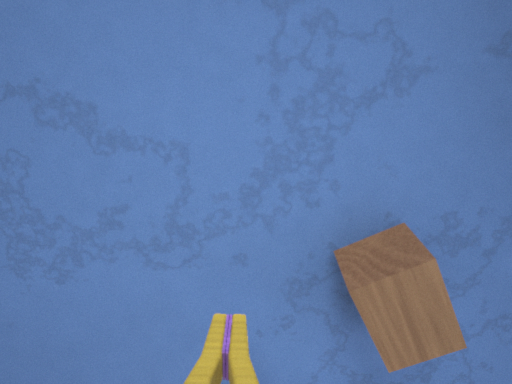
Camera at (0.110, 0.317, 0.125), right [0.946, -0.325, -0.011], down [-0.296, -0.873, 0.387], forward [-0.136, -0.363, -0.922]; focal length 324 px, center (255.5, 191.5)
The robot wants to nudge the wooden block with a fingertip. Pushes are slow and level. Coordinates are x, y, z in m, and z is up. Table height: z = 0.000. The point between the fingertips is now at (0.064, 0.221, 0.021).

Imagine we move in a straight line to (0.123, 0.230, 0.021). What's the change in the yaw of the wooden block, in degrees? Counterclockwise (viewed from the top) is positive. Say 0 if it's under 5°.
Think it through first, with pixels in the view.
The push goes from (229, 327) to (364, 274).
In the view, it goes mostly right.
The center of mass is at (396, 296). Projected to the push's height, it's at (404, 309).
The push's line passes above the center of mass.
Pushing right, above the center of mass, turns it clockwise.
Answer: -23

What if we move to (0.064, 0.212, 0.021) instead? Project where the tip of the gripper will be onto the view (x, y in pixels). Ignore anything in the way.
(237, 341)
